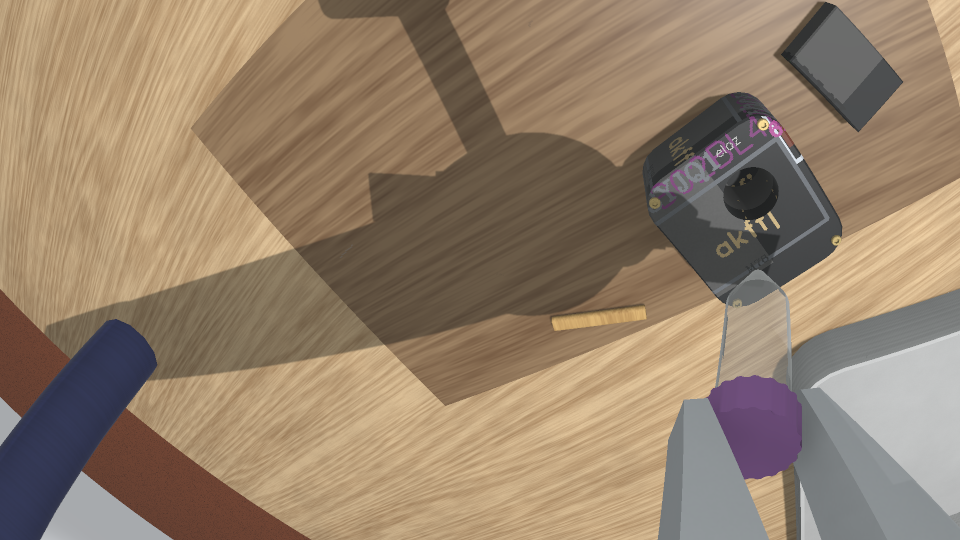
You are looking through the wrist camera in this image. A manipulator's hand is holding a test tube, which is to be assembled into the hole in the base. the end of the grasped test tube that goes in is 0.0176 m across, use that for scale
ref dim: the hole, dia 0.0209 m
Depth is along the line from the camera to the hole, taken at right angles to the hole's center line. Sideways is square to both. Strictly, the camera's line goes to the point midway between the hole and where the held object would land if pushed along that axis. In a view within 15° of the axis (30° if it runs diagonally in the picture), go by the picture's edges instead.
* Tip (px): [758, 276]
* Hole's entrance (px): [751, 194]
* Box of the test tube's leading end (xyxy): [750, 269, 765, 282]
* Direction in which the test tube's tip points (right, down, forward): [0.42, -0.52, 0.75]
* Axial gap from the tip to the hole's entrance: 44.6 mm
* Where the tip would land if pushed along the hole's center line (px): [730, 204]
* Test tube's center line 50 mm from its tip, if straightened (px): [799, 407]
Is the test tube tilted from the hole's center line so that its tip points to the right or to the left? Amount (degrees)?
Right, 10 deg
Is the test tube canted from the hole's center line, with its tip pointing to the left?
No
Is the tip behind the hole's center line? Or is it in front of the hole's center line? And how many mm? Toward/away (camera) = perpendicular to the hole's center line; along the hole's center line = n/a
Behind, 0.1 mm
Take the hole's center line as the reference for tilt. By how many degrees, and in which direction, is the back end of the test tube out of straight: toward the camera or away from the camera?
8°, toward the camera
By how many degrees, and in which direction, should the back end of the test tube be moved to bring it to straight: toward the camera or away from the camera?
8°, away from the camera
